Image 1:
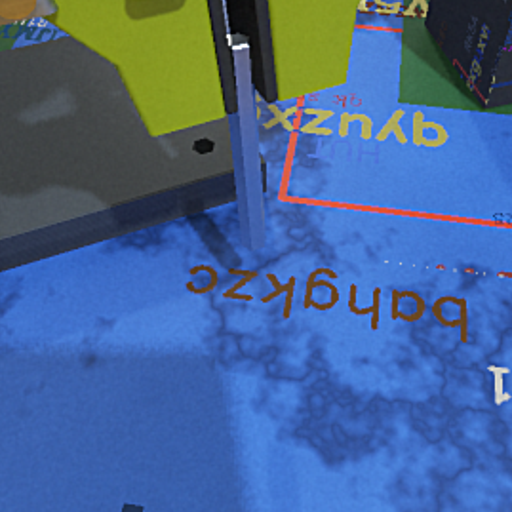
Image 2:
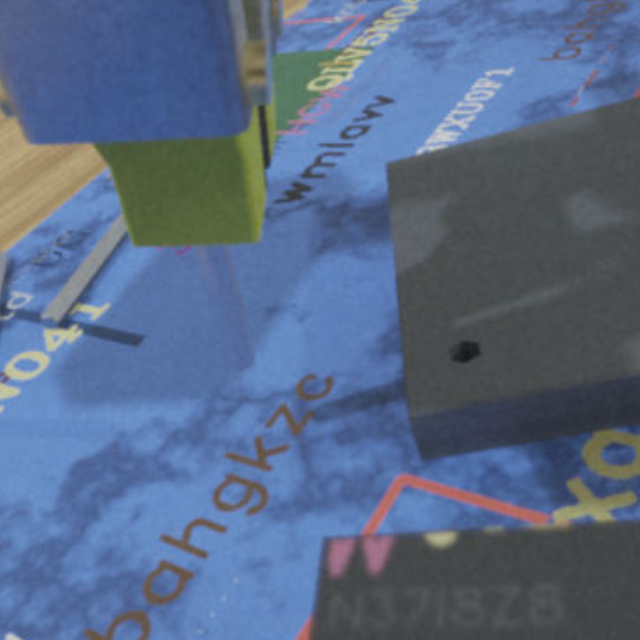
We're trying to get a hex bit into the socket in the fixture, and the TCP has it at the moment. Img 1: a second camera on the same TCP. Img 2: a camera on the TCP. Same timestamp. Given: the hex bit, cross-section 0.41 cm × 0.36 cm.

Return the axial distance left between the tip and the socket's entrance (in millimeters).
5

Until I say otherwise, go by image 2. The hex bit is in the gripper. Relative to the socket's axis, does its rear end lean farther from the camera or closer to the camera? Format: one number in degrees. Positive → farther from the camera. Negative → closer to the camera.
-2.3

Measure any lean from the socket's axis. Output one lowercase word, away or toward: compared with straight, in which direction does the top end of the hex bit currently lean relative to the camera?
toward

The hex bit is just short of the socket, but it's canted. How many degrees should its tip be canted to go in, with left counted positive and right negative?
-8.3°

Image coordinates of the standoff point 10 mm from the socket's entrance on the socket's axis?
(449, 291)

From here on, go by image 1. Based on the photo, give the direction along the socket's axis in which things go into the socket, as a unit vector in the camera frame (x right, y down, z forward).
[-0.03, 0.63, 0.77]

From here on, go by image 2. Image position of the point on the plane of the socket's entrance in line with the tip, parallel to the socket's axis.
(254, 389)

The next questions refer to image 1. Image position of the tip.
(254, 242)

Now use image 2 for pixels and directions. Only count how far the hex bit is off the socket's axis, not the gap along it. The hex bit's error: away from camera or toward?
Away from the camera.

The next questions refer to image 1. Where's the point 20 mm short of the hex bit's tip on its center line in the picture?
(245, 141)

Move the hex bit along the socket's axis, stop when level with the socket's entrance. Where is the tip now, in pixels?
(254, 261)

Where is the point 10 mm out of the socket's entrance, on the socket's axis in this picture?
(199, 106)

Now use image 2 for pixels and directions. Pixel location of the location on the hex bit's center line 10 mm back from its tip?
(226, 304)

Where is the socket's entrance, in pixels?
(464, 351)

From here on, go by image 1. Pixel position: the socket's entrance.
(203, 146)

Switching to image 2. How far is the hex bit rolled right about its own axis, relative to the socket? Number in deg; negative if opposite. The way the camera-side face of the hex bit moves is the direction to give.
0.0

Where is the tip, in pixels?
(242, 362)

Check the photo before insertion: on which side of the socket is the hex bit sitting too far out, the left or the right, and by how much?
The left, 28 mm

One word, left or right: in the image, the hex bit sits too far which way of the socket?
left
